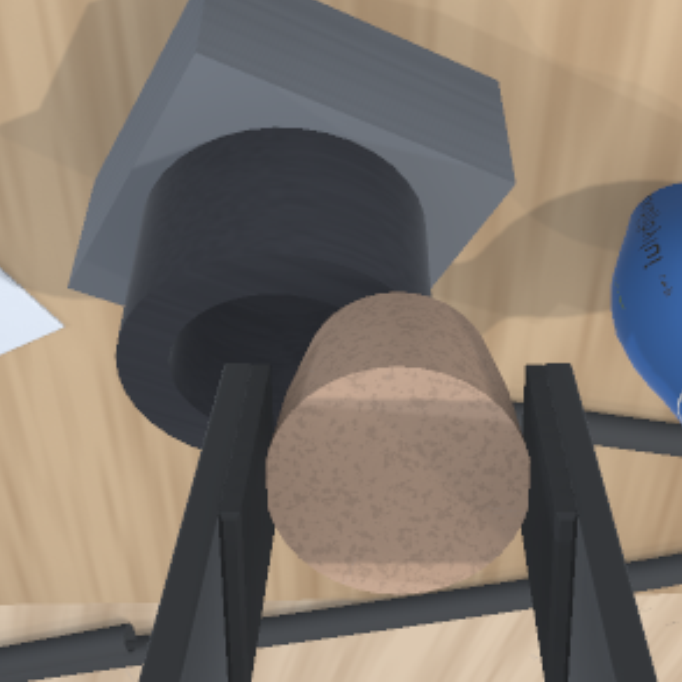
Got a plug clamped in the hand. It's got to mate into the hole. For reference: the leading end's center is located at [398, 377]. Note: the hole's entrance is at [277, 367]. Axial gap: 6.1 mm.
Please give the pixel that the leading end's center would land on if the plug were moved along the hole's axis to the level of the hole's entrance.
[396, 340]
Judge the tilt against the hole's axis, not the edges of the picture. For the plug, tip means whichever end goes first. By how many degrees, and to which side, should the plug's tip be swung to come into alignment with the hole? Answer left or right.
3 degrees, left
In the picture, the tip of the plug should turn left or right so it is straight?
left
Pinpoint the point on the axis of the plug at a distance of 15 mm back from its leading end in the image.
[398, 446]
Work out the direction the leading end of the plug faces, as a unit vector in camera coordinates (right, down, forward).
[0.00, -0.32, 0.95]
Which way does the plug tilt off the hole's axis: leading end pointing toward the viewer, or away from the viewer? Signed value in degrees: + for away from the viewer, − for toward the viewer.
20
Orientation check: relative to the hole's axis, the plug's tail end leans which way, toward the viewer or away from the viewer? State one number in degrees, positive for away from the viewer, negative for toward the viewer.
-20
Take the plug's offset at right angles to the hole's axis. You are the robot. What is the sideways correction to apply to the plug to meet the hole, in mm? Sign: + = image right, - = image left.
-15.7 mm
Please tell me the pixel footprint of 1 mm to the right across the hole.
7.5
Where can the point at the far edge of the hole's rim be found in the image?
[279, 433]
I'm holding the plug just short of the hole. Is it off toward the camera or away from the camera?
It's off toward the camera.
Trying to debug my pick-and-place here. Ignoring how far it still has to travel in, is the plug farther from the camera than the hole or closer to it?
Closer
